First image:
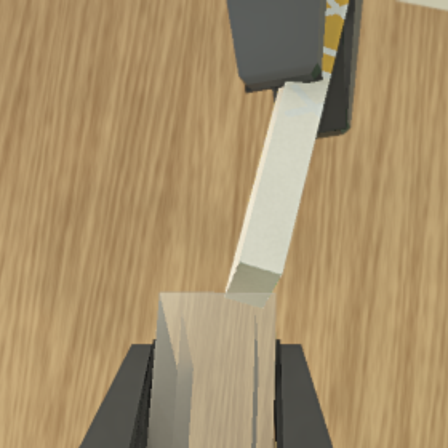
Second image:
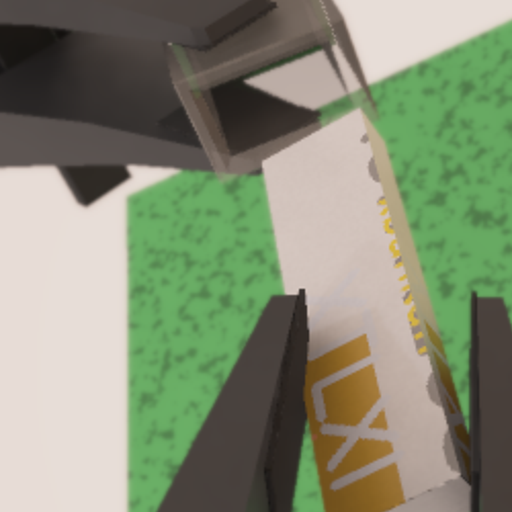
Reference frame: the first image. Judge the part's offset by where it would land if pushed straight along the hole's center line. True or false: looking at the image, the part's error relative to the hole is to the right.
True
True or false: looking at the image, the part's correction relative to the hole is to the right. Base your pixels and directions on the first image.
False
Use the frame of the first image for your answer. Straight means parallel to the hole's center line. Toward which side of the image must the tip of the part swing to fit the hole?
Right
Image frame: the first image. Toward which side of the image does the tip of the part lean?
Left
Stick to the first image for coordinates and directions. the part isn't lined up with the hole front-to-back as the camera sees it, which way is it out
back, away from the camera
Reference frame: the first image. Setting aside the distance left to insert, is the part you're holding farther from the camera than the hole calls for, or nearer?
Farther
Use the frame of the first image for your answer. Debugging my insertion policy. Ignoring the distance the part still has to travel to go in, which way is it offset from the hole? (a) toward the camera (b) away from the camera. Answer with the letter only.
b
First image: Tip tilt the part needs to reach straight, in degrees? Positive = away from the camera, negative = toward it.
-7.9°
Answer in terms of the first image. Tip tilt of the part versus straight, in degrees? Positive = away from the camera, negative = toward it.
+7.9°
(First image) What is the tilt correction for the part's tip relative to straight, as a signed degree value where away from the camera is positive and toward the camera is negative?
-7.9°
